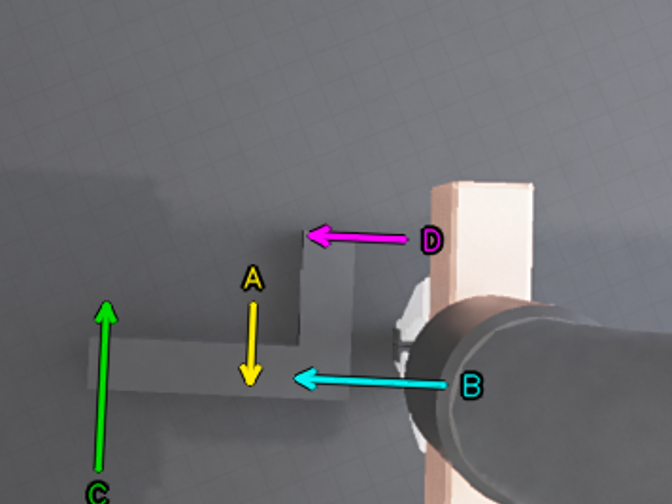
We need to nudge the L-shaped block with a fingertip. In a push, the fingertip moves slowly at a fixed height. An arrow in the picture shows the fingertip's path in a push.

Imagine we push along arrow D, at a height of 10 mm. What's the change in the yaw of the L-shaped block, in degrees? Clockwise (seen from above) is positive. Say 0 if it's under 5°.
-19
